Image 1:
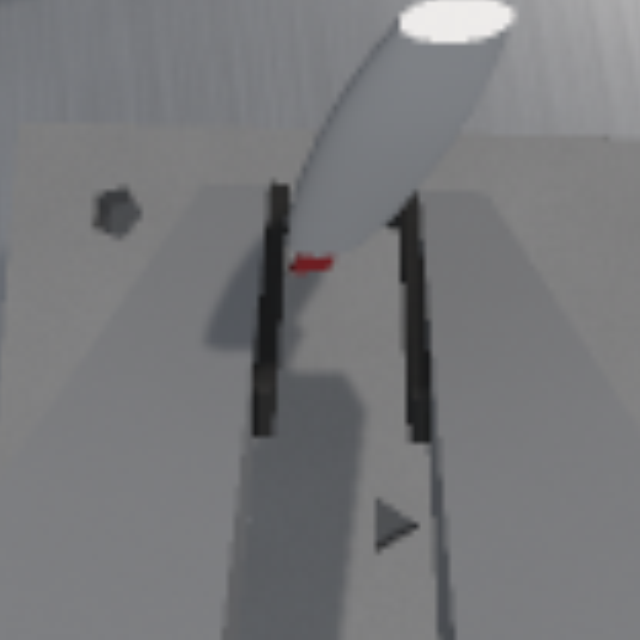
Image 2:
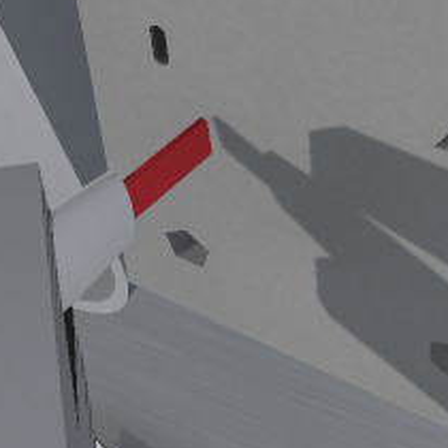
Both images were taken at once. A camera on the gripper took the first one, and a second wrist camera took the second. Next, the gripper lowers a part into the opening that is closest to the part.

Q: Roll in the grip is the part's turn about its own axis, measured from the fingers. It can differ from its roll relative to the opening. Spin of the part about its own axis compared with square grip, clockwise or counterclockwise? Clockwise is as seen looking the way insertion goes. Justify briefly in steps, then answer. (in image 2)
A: Across its tip, its midline runs from [202, 117] to [208, 153]
Square in the fingers, that would run from [205, 118] to [205, 152]
So it's rolled about 9° counterclockwise
Final answer: counterclockwise

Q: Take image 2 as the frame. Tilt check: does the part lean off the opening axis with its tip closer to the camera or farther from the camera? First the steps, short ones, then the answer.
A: If it were straight, the part would be seen about 54° from end-on
It's seen about 51° from end-on
Its tail end leans 54 - 51 = 3° closer to the camera, so its tip points farther from the camera
Final answer: farther

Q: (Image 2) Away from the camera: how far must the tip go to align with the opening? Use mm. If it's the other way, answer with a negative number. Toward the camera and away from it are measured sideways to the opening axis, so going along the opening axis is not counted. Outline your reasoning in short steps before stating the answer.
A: Tip at [205, 135], opening at [159, 45]
Gap along the axis ≈ 1.5 mm
Pushed straight in, it lands at [213, 125]
Its miss has a component of 29.1 px farther from the camera
Scale that way ≈ 6.29 px/mm
Offset = 29.1 / 6.29 = 4.6 mm
Final answer: -4.6

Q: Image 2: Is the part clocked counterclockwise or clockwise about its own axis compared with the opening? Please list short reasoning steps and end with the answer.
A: Across its tip, its midline runs from [202, 117] to [208, 153]
Matched to the opening, that would run from [205, 118] to [206, 152]
So it's rolled about 9° counterclockwise
Final answer: counterclockwise

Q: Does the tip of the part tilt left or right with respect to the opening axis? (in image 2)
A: right

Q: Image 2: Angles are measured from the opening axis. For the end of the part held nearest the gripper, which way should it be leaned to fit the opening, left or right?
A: right

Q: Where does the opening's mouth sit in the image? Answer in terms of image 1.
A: [391, 220]

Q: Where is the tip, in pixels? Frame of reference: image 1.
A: [309, 267]

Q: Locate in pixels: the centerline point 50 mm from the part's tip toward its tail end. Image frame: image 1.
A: [386, 137]

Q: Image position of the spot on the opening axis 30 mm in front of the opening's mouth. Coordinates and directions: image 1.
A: [400, 187]

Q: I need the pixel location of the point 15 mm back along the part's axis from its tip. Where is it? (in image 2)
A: [104, 220]

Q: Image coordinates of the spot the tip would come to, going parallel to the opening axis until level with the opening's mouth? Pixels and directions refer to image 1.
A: [310, 268]
